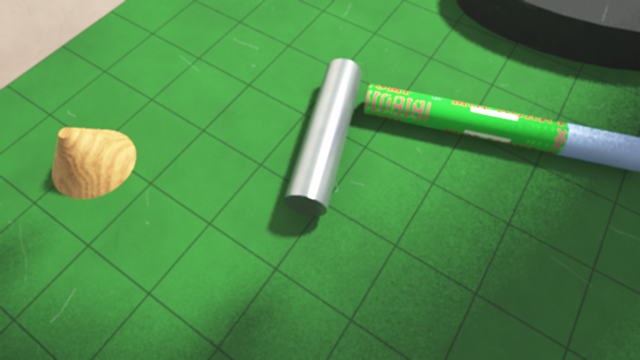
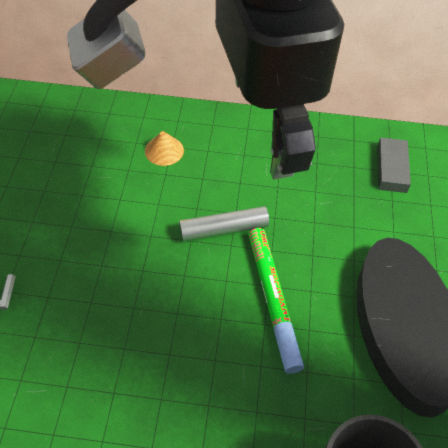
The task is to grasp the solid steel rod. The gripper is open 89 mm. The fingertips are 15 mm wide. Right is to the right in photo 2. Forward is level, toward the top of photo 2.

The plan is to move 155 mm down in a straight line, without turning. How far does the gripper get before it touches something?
About 142 mm
